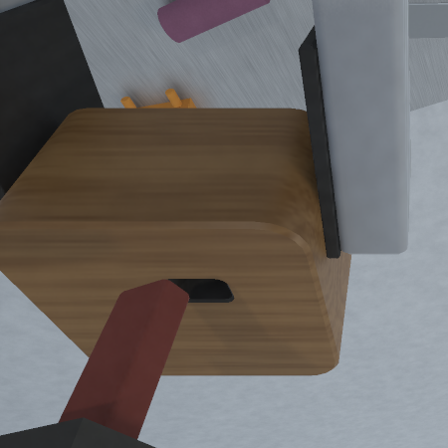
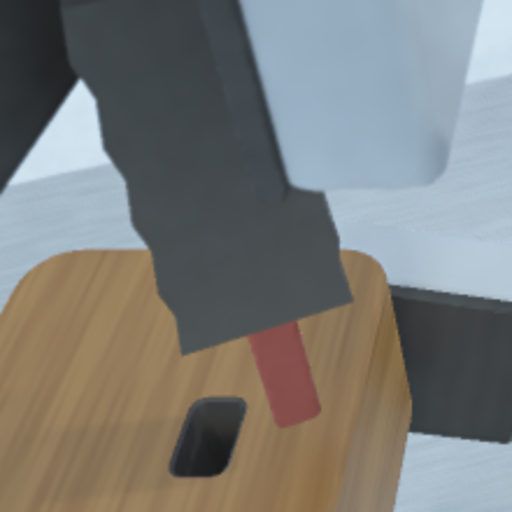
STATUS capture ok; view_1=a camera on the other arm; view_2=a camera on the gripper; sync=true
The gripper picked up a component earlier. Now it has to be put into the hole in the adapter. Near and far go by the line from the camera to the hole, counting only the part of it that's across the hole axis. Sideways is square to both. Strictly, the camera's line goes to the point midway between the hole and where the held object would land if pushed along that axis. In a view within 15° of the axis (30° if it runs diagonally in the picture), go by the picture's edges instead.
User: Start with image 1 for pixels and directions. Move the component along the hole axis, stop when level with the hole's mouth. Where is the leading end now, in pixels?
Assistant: [175, 248]
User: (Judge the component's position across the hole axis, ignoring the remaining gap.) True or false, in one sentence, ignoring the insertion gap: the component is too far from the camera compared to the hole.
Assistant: False, it is not too far from the camera.
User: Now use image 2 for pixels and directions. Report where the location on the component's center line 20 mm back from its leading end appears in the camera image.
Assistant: [227, 176]
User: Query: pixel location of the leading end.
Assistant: [292, 393]
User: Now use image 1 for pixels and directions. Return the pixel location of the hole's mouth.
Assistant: [198, 291]
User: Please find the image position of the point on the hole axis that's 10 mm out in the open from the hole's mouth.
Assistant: [163, 388]
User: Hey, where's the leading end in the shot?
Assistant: [155, 294]
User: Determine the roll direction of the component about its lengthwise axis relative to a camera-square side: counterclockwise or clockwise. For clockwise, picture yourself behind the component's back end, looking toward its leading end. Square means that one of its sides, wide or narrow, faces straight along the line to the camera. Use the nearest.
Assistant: clockwise
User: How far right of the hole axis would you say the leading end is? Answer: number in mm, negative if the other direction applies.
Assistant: -3.3
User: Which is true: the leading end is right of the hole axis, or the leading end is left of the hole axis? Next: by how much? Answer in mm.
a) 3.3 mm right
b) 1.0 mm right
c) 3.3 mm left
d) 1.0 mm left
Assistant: c
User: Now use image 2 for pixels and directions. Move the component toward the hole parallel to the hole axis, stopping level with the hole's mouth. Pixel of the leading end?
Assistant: [305, 436]
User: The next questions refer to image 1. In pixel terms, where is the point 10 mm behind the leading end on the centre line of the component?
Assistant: [104, 415]
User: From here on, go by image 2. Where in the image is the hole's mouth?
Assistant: [208, 436]
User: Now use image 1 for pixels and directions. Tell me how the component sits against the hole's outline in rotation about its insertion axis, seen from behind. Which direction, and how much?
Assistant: Counterclockwise, 24 degrees
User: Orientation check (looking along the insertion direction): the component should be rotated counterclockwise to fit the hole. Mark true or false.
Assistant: False
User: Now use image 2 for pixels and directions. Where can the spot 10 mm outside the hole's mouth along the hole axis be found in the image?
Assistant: [173, 343]
